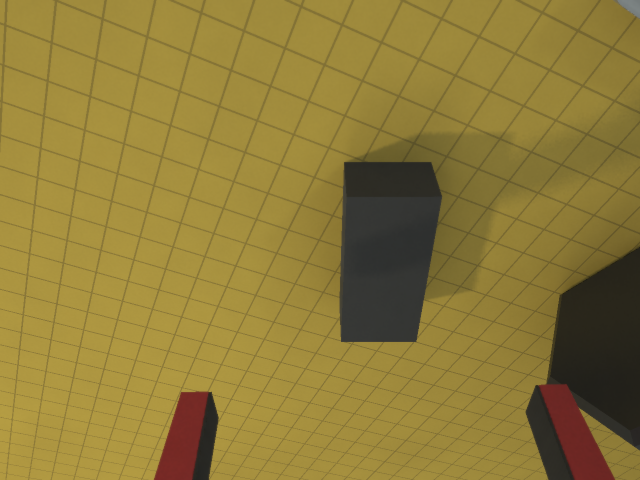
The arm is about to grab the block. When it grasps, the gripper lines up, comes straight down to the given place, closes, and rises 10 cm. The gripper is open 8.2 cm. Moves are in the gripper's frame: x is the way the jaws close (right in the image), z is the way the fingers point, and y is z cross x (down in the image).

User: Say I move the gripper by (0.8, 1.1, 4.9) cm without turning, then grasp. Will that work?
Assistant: Yes.

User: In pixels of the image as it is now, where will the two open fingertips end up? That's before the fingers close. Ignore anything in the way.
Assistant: (263, 298) and (500, 292)

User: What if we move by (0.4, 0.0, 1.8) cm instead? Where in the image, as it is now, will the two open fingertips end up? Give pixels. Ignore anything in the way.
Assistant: (237, 348) and (522, 342)
